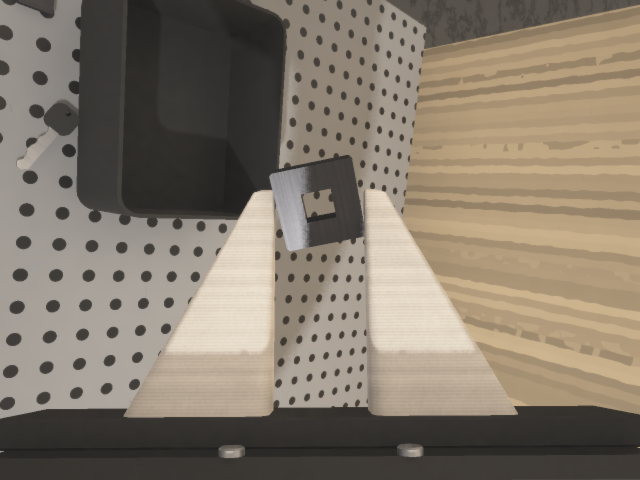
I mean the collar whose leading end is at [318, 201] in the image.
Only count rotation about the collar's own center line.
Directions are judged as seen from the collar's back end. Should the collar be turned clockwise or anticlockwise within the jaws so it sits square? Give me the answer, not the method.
clockwise
